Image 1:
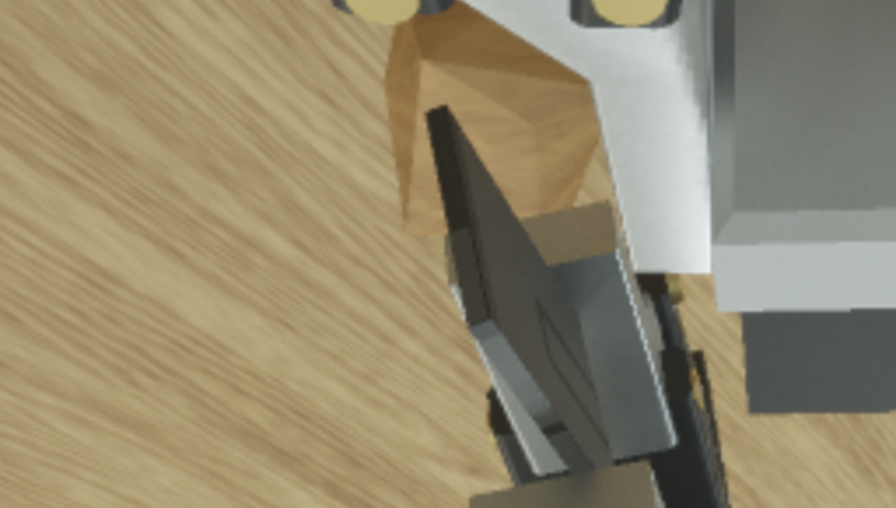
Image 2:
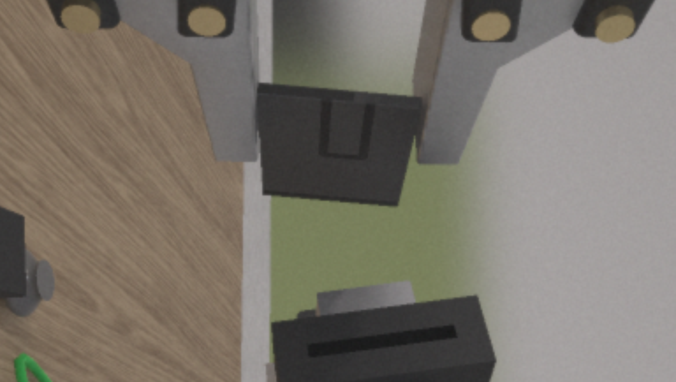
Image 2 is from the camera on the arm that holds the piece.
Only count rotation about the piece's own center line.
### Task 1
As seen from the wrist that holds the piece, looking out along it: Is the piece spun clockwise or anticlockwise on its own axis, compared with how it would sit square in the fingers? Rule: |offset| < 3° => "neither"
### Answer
Clockwise
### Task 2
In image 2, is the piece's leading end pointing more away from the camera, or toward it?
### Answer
Away
